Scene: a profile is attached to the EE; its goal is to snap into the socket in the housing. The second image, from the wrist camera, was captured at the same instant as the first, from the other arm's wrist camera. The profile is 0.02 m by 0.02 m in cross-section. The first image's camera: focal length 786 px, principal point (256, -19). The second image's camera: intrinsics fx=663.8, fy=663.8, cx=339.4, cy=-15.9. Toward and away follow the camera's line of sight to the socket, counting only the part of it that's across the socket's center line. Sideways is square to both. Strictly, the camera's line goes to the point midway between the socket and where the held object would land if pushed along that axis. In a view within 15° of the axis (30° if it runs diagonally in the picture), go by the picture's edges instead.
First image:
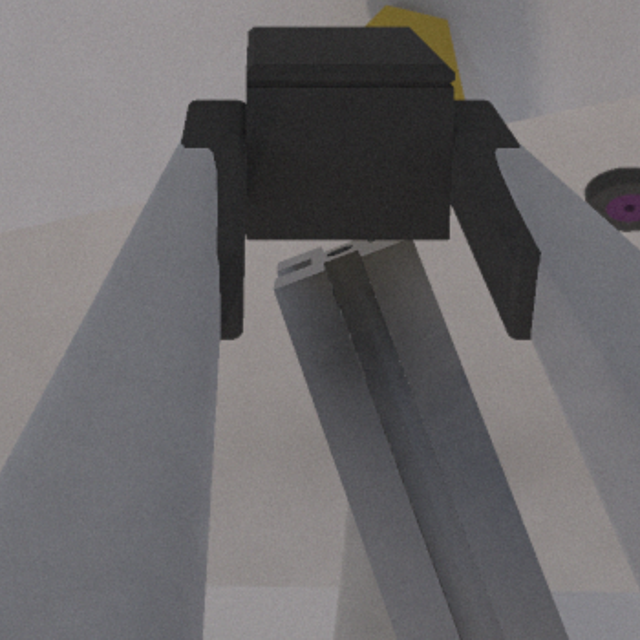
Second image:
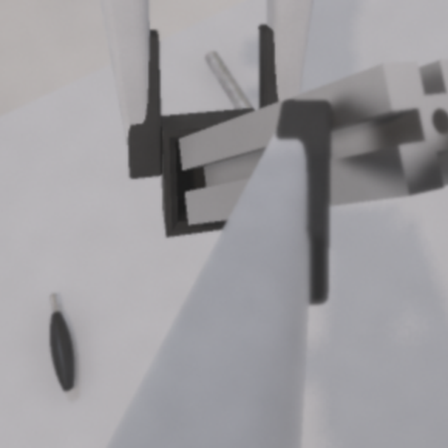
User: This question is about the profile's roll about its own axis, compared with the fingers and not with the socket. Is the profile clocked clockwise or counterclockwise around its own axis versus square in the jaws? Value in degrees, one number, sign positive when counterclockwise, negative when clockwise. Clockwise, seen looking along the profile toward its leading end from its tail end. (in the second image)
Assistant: 13
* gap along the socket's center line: 7 mm
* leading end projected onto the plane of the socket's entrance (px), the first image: (340, 208)
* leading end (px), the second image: (221, 174)
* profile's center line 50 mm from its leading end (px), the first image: (474, 612)
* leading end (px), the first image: (339, 251)
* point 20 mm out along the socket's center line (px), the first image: (335, 324)
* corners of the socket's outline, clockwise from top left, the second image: (175, 142), (256, 135), (259, 213), (178, 224)
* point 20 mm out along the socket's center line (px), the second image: (228, 202)
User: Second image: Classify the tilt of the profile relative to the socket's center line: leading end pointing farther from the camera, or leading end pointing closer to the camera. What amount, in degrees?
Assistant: farther, 10 deg
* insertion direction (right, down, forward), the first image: [0.00, -0.99, -0.14]
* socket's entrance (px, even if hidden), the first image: (337, 200)
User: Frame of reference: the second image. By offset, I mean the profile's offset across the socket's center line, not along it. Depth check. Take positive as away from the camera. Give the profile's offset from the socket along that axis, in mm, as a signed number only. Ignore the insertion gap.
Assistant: -3
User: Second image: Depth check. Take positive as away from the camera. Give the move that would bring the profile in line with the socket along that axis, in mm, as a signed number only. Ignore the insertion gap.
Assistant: +3
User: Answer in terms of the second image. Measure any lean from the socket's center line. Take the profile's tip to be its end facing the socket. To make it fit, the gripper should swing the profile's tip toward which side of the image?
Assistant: Right
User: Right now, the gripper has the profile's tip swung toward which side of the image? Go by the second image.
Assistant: Left
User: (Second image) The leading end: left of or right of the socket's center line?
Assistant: right
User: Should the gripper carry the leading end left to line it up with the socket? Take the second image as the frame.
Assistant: yes
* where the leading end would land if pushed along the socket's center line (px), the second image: (218, 168)
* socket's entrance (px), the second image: (218, 178)
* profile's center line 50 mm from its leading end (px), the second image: (338, 146)
